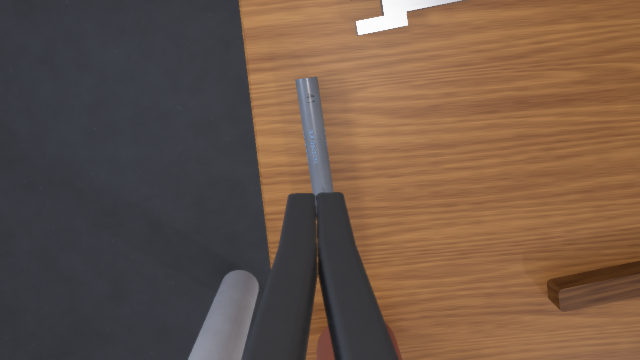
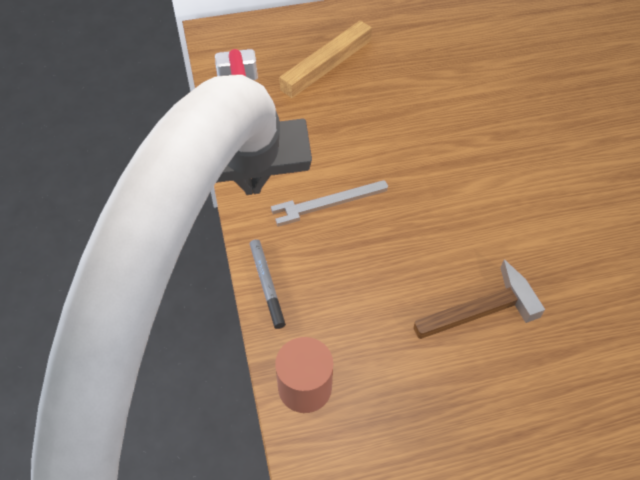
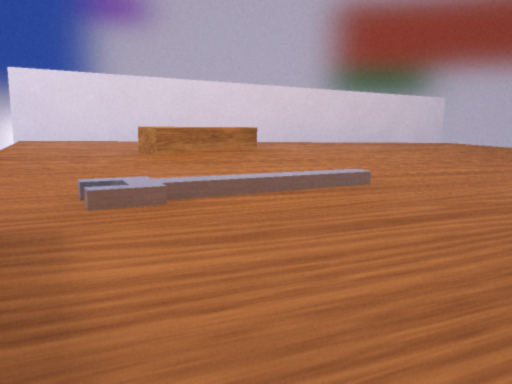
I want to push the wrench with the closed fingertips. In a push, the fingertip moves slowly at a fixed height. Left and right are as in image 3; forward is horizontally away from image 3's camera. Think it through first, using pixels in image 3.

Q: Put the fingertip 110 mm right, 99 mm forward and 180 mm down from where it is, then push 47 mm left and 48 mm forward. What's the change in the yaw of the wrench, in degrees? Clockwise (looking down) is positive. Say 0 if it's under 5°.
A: Center of mass: (238, 184)
Path: (323, 197) to (231, 179)
Looking along the push, its line passes 7 mm right of the center of mass.
Pushing on the right turns it counterclockwise.
Answer: -15
